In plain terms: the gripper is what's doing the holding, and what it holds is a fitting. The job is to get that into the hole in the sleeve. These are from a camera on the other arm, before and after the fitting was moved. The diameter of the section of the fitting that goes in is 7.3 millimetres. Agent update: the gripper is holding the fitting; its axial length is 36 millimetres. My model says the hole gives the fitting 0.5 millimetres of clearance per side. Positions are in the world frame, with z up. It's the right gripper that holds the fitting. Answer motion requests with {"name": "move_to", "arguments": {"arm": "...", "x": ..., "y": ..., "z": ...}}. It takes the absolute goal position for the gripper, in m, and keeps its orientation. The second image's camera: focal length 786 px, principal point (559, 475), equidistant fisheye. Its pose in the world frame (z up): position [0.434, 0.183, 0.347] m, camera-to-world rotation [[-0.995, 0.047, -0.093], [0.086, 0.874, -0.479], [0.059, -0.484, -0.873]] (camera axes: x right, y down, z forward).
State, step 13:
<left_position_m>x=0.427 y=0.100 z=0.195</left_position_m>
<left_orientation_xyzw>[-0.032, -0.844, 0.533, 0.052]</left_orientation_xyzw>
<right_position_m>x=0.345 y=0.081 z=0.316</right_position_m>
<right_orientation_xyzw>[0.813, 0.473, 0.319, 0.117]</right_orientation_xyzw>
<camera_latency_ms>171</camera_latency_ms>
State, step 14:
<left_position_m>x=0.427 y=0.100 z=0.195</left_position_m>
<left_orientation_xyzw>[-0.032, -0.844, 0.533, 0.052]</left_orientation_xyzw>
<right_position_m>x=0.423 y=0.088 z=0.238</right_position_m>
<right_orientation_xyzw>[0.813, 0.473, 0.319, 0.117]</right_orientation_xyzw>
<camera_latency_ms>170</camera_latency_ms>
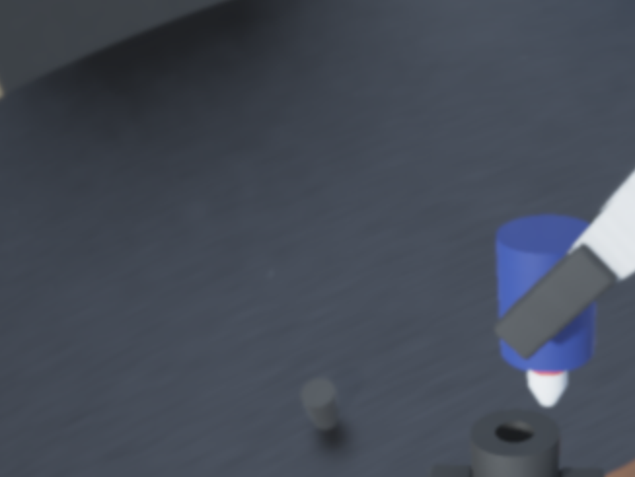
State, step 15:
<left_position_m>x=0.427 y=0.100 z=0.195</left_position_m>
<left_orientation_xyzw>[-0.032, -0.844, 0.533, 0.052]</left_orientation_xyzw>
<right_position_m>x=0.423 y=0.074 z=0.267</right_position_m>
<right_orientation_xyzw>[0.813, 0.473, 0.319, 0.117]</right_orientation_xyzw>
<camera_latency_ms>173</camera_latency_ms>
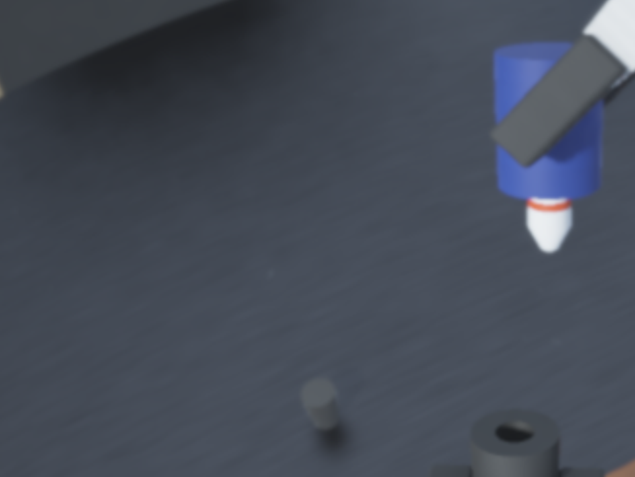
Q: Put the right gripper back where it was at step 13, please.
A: {"name": "move_to", "arguments": {"arm": "right", "x": 0.345, "y": 0.081, "z": 0.316}}

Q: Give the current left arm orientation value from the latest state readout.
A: [-0.032, -0.844, 0.533, 0.052]
